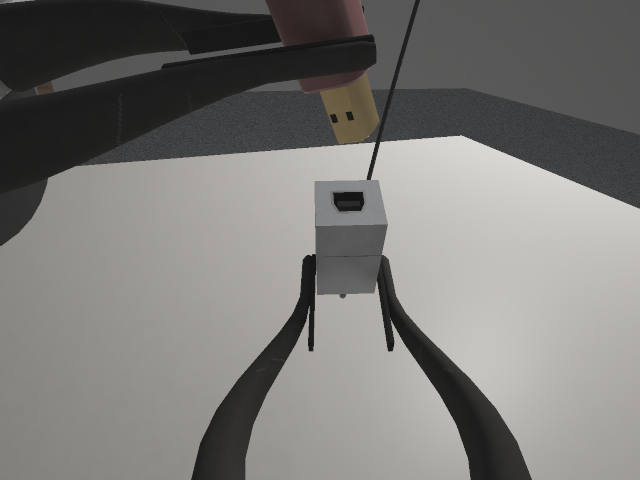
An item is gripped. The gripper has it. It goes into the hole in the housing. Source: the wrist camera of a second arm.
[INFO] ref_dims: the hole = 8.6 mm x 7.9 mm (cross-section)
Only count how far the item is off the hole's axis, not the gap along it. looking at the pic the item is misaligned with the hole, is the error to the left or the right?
to the right
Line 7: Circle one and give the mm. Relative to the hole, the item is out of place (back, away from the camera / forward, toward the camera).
Forward, toward the camera, 8.8 mm
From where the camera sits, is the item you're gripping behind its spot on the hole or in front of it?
In front
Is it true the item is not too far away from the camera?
Yes
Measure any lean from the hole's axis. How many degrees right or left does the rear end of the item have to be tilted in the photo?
21° right.
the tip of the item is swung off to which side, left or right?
right
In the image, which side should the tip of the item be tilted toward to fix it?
Left
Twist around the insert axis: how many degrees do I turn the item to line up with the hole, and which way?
26°, counterclockwise
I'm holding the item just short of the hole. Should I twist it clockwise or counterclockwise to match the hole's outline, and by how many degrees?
Counterclockwise, 26 degrees.
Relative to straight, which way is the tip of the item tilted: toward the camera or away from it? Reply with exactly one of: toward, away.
toward
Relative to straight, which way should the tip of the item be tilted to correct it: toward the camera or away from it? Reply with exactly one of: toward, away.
away
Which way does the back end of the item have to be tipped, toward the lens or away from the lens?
Toward the lens
